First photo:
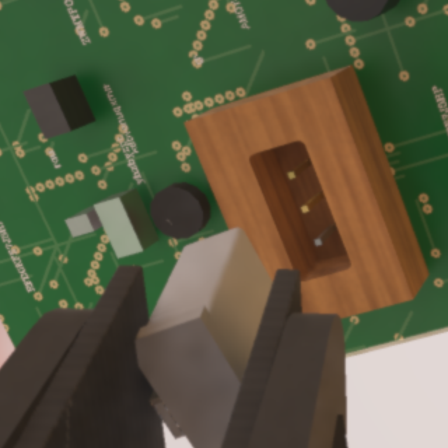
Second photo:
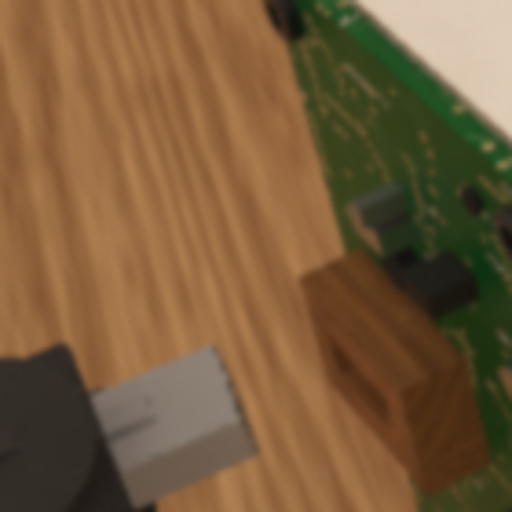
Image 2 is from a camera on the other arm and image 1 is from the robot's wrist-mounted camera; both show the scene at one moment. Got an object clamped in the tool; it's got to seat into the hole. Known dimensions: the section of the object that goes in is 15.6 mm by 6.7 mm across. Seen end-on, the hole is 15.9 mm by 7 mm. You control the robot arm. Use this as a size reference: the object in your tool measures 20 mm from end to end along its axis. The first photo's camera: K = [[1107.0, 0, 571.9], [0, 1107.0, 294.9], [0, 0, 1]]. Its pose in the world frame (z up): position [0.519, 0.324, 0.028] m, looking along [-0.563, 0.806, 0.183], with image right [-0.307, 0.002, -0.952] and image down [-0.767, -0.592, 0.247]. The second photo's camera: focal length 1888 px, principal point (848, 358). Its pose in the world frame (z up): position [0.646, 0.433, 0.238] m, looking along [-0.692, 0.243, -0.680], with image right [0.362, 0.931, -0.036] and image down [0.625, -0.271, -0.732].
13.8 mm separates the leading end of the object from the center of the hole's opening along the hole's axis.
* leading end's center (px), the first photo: (247, 297)
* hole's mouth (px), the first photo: (300, 212)
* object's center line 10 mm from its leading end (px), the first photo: (230, 347)
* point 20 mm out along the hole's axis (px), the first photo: (236, 269)
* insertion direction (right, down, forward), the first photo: [0.09, -0.35, 0.93]
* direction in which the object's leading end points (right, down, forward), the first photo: [-0.08, -0.49, 0.87]
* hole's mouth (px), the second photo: (362, 386)
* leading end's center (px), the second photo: (236, 398)
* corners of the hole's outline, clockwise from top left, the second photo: (326, 332), (386, 400), (397, 441), (339, 373)
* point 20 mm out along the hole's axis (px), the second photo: (211, 461)
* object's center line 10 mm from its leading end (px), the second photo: (157, 432)
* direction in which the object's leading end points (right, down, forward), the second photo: [0.89, -0.41, 0.22]
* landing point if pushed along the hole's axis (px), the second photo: (339, 348)
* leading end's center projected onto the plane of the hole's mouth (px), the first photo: (290, 256)

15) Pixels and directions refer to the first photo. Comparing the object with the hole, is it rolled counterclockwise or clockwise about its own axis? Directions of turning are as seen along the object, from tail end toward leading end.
counterclockwise

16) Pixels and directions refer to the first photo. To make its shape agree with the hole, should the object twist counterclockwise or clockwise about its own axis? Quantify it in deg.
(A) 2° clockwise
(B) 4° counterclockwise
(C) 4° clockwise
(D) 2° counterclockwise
A

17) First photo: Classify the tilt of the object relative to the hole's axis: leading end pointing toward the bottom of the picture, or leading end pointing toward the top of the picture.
up

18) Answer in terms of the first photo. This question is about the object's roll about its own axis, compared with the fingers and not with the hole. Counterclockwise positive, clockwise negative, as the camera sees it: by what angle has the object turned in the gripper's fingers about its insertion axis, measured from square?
23°

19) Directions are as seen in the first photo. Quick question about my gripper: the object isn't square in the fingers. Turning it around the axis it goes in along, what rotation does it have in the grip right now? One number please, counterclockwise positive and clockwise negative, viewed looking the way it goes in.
23°

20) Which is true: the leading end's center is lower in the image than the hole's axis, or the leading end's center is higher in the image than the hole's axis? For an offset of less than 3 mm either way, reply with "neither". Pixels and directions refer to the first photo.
lower

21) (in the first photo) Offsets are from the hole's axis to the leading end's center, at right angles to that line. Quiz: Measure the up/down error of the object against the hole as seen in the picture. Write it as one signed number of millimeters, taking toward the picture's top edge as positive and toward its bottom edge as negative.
-5.3 mm

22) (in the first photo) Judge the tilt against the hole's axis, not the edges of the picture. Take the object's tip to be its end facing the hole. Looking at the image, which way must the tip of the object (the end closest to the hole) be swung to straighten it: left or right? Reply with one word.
right

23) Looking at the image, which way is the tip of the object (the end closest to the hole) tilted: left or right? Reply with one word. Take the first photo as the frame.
left

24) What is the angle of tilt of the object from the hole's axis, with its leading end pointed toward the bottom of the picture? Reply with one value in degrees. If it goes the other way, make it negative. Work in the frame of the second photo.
3
